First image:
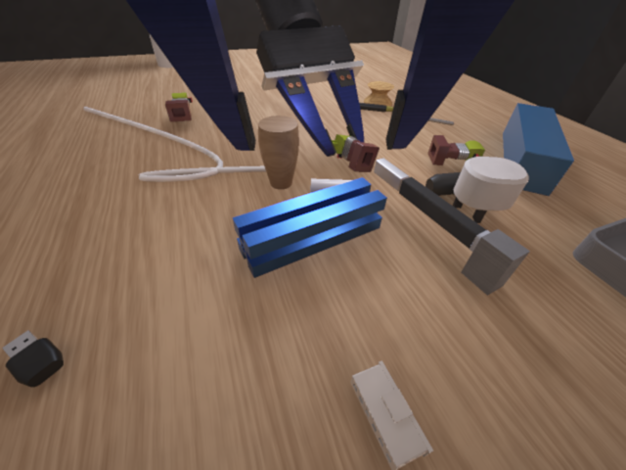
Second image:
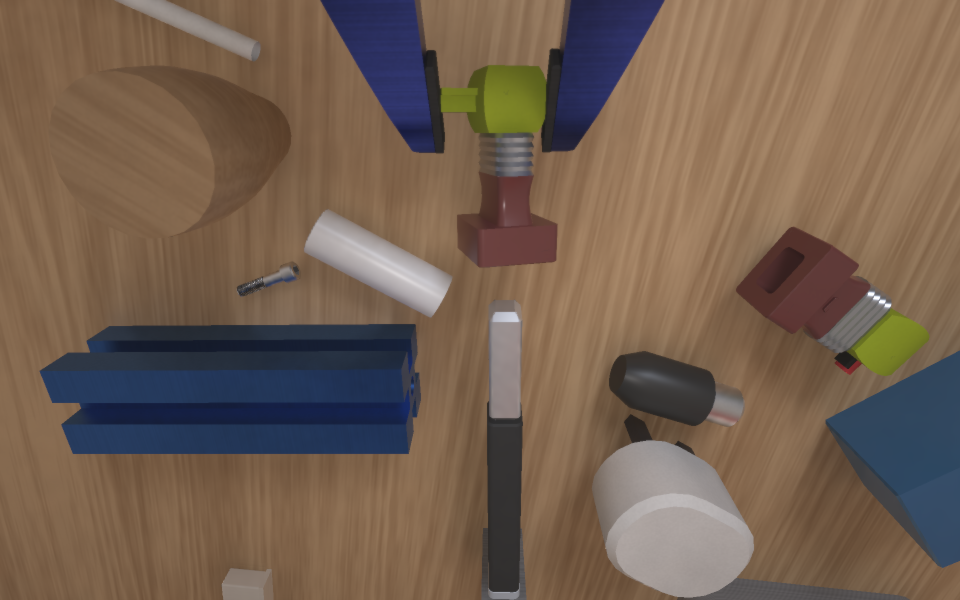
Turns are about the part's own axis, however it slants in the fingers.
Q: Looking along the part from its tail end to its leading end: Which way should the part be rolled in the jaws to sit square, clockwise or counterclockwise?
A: Clockwise
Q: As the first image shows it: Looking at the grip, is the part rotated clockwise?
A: Yes
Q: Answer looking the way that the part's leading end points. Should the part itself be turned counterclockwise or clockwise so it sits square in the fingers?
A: Clockwise
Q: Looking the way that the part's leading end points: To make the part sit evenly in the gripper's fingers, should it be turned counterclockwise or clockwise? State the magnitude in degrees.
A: Clockwise, 17°
